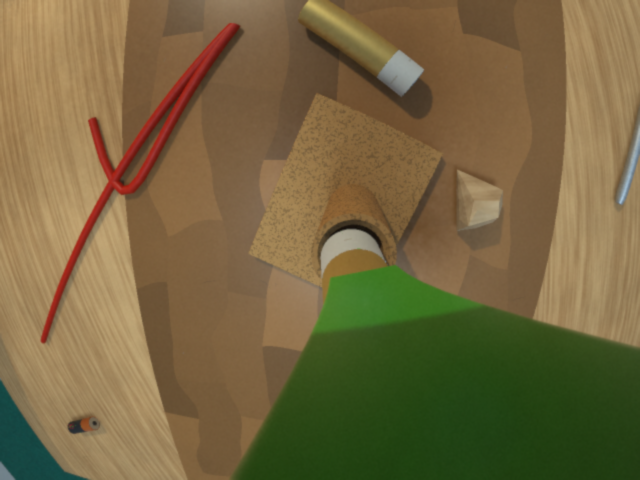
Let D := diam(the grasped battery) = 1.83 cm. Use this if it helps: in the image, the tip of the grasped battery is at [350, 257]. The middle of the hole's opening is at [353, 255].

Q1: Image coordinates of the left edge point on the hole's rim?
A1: [323, 255]

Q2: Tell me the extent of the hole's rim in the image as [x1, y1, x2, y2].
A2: [323, 226, 384, 283]

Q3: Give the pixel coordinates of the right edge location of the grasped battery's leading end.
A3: [379, 255]

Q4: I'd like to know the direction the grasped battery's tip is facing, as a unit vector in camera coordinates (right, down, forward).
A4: [0.00, -0.35, 0.94]

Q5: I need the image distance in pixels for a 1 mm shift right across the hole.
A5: 3.2

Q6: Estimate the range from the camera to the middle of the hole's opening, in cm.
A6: 10.7 cm

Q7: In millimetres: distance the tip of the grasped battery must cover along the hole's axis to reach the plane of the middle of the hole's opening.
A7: 1.2 mm

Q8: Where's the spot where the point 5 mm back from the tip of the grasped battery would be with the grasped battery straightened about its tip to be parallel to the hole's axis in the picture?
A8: [350, 262]

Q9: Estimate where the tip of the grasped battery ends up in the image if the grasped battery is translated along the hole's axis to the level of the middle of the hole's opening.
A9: [350, 256]

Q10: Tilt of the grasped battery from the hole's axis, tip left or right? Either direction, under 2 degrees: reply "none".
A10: Left

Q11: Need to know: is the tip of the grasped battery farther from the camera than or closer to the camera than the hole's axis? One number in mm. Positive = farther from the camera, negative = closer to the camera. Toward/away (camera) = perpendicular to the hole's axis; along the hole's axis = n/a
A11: 0.1

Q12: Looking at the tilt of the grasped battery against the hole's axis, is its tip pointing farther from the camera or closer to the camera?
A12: Closer

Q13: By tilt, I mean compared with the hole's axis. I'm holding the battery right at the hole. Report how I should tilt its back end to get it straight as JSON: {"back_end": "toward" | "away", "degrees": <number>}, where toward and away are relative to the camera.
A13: {"back_end": "toward", "degrees": 5}

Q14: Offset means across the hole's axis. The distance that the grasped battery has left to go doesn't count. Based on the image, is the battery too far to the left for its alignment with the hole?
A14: Yes

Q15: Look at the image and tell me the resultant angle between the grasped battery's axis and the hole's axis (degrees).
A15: 8 degrees

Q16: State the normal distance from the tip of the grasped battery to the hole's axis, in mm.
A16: 1.1 mm
